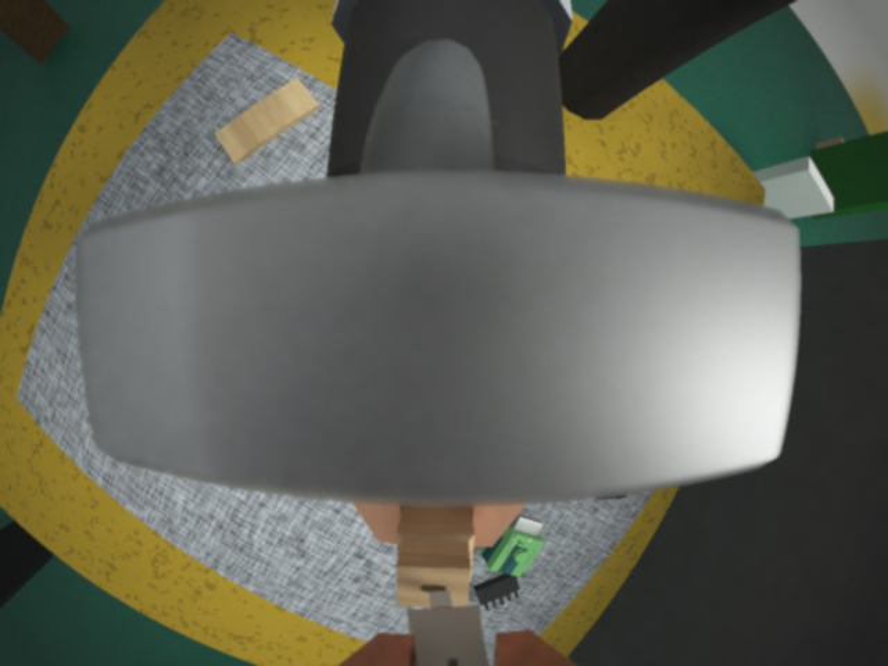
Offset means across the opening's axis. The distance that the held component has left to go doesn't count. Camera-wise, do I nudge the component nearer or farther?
nearer

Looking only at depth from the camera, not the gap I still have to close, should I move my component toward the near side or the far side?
Toward the near side.

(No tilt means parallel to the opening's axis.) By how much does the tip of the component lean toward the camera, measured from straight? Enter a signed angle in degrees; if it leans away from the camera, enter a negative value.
-8.0°

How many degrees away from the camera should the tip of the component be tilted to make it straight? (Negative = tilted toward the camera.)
-8.0°

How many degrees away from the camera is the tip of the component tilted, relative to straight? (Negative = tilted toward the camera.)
8.0°

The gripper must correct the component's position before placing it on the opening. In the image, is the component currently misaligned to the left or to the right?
To the right

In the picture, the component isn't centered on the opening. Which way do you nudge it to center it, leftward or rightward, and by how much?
Leftward, 2 mm

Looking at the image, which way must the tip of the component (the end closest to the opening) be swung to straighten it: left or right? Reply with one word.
right
